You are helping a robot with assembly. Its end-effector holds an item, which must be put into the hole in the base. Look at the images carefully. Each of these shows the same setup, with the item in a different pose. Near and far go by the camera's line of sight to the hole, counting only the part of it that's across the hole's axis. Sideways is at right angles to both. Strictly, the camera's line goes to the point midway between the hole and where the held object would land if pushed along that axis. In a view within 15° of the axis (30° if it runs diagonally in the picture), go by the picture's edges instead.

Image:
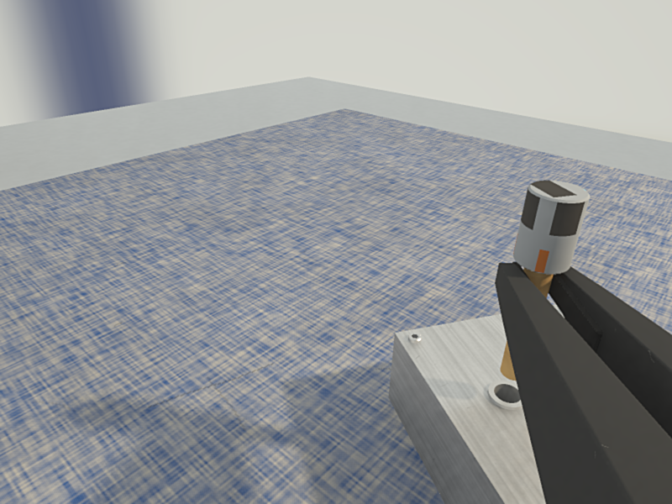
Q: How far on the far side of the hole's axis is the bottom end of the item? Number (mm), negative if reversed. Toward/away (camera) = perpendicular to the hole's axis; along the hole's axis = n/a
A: 0.0

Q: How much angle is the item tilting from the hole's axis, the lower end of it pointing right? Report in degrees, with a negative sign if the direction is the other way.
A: 0

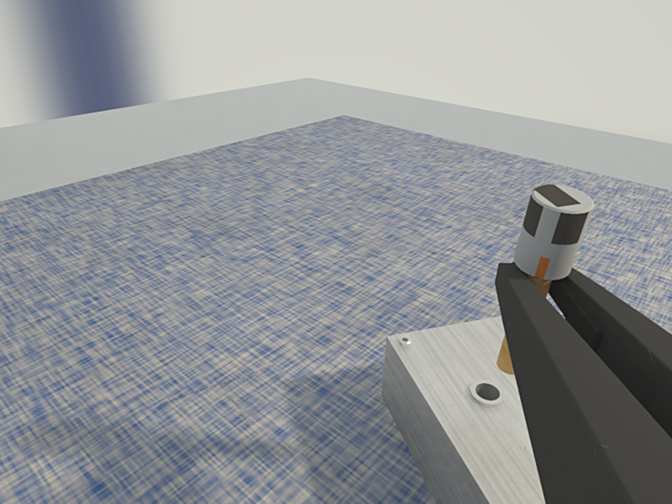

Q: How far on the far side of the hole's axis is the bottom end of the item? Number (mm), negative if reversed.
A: -7.6

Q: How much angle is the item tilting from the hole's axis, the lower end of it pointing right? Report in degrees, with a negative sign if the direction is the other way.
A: -3

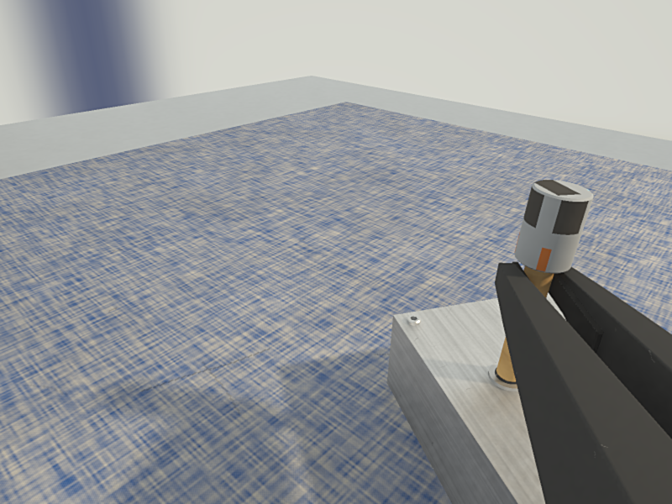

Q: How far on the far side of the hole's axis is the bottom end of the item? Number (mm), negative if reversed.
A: -0.1

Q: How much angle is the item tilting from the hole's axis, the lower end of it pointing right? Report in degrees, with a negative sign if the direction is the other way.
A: -2

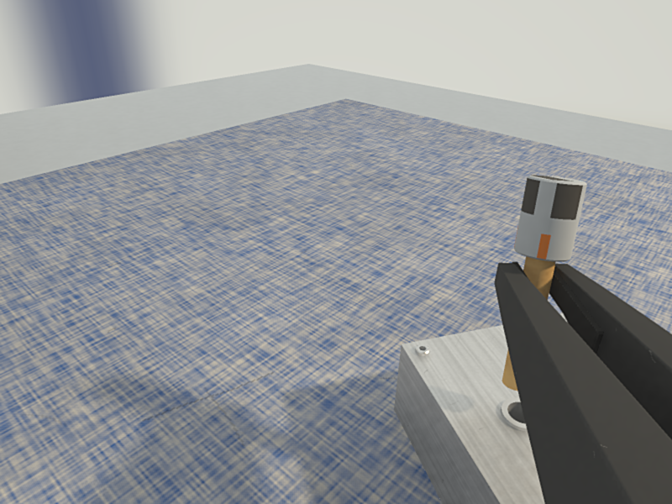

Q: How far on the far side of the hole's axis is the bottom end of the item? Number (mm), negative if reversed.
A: 0.2

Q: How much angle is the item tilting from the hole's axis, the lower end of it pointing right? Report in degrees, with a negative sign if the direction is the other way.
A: 4

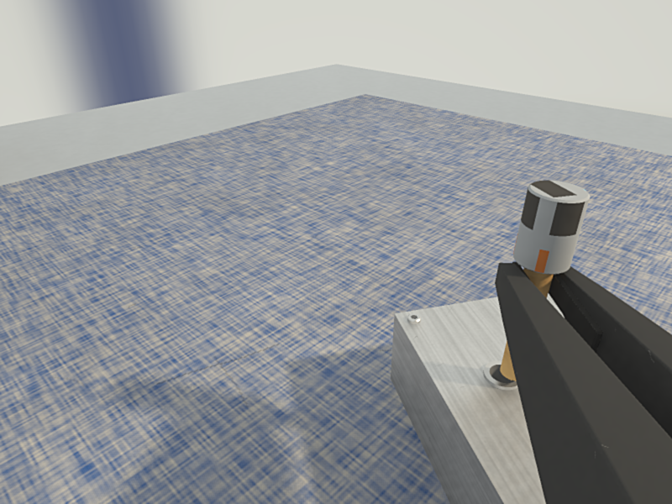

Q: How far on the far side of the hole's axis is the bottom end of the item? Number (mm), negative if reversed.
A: -1.4

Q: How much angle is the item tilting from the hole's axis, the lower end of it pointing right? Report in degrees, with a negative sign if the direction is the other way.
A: -1

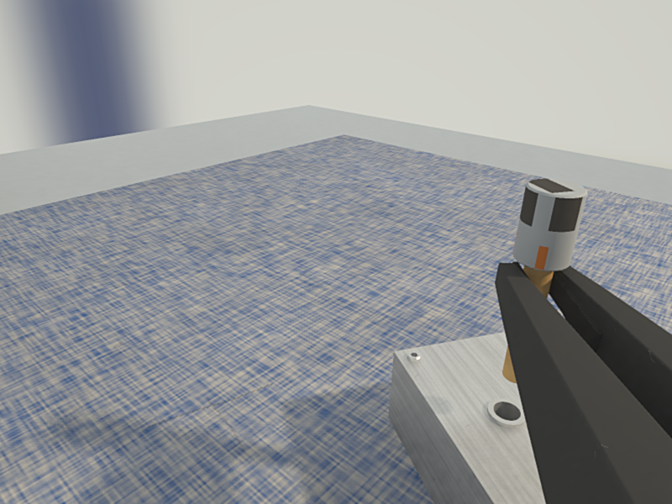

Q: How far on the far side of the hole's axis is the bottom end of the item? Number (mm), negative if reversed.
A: 0.1

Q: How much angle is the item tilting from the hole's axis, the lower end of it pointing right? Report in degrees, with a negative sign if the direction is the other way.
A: 0

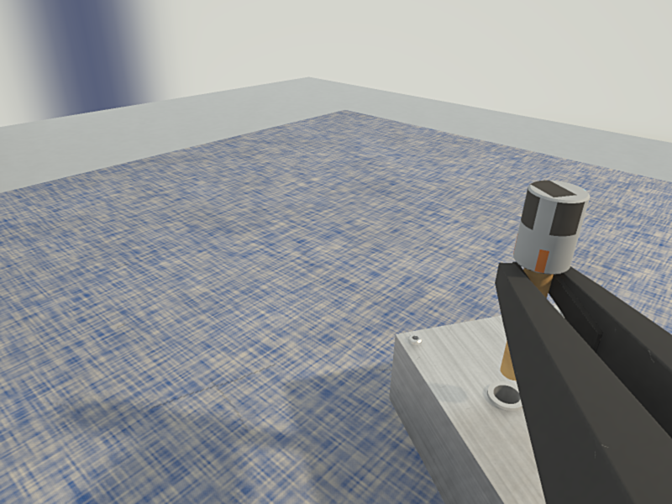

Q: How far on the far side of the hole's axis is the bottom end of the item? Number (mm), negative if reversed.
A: -1.5

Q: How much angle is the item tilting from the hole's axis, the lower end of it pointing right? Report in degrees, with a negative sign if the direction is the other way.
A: 0

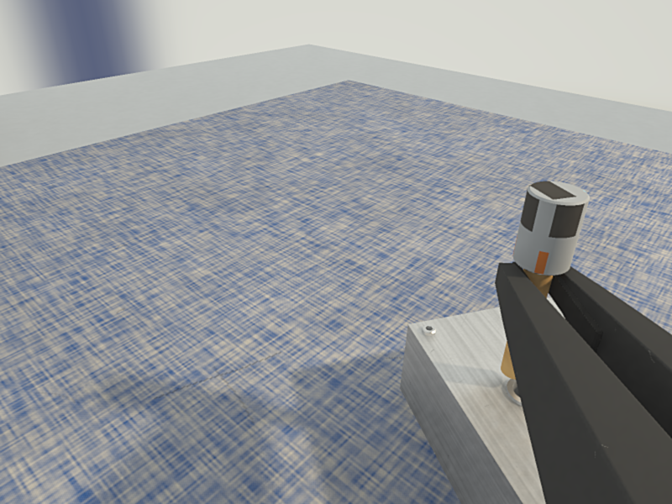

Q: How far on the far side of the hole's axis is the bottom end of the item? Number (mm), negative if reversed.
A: 2.5

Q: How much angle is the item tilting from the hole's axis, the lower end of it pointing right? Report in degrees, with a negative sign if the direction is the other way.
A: 2
